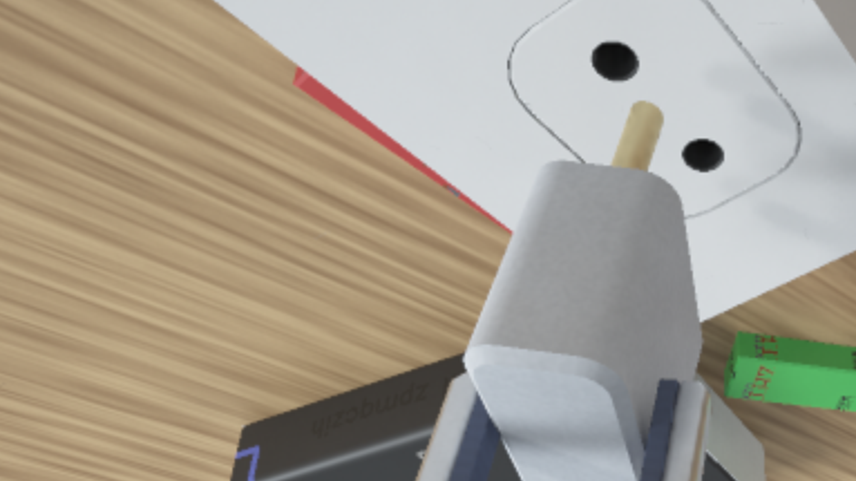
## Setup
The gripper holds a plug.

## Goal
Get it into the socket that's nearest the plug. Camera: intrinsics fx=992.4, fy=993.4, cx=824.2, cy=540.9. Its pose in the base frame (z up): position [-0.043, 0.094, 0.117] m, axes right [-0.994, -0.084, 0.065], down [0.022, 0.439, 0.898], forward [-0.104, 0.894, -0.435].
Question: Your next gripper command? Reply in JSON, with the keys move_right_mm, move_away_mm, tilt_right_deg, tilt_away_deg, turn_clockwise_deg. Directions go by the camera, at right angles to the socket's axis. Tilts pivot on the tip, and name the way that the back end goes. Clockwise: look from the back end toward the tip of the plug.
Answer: {"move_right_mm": 0.4, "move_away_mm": -1.5, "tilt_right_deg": 13, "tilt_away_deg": 0, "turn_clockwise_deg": -32}

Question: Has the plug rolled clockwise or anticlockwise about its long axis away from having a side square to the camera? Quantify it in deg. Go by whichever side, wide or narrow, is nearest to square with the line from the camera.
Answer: 21 deg anticlockwise

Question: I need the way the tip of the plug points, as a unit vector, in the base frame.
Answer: [-0.22, 0.01, -0.98]

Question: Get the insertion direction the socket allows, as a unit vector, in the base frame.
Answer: [0.00, 0.00, -1.00]

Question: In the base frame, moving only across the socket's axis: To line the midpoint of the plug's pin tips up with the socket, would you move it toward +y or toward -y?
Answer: -y

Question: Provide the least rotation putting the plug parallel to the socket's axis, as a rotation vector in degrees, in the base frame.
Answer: [-1, -13, 0]

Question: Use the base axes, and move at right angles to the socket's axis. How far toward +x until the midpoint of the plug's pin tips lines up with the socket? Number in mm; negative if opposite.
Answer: -0.5
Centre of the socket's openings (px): x=661, y=111
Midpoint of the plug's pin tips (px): x=658, y=171
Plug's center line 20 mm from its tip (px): x=622, y=283
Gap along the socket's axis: 9.9 mm
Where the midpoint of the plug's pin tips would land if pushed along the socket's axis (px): x=658, y=119
